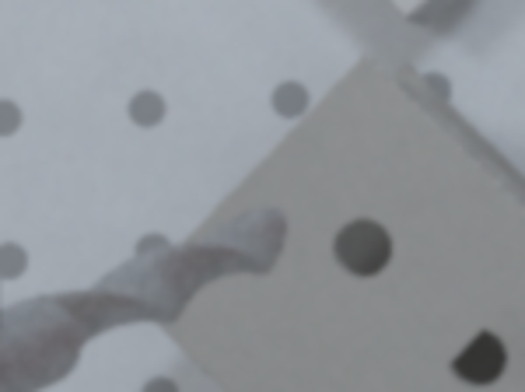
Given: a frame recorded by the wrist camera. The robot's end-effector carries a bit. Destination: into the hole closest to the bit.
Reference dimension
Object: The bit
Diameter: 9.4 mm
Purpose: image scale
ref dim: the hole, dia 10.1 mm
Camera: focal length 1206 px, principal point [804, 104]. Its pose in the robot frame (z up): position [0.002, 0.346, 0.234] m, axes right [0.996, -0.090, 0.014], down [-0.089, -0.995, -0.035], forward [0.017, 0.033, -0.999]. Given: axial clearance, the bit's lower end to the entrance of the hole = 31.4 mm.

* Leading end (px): [271, 237]
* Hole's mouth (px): [362, 248]
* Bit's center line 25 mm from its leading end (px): [174, 280]
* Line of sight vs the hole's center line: 20 degrees
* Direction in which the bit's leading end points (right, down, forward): [0.04, -0.11, 0.99]
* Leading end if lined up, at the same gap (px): [286, 266]
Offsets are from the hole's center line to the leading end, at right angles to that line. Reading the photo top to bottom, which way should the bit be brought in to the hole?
Toward the bottom
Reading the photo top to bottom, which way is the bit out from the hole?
Toward the top
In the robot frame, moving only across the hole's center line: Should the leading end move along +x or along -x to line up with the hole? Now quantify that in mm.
2.0 mm +x
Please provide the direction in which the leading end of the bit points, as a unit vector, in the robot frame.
[0.07, 0.14, -0.99]
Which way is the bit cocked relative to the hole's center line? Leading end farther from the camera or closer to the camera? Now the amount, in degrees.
5 degrees closer
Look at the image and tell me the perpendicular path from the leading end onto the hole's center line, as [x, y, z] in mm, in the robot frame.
[2.0, -4.4, 0.0]
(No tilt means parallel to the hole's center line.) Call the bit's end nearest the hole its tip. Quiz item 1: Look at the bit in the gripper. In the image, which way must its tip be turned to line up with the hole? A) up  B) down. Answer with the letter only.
B
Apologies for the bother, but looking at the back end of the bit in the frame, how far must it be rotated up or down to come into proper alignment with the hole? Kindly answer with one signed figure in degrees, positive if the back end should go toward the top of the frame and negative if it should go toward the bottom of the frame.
+7°
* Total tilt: 9 degrees
